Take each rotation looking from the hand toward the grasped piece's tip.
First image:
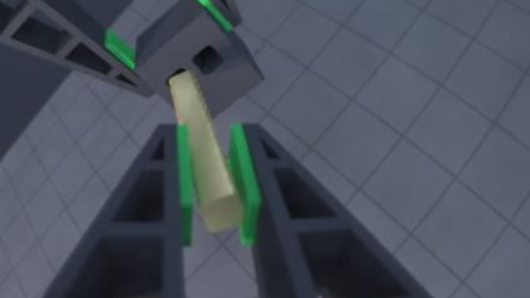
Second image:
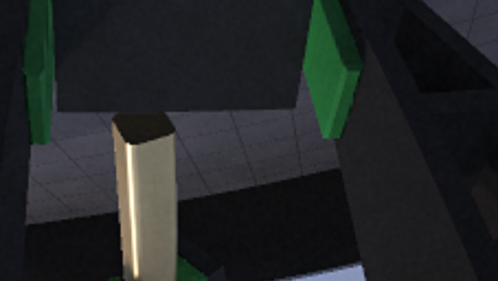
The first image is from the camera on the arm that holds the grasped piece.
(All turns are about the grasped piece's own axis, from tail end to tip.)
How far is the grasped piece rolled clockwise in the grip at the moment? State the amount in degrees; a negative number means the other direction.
-22

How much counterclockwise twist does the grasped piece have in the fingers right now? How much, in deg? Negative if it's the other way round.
+22
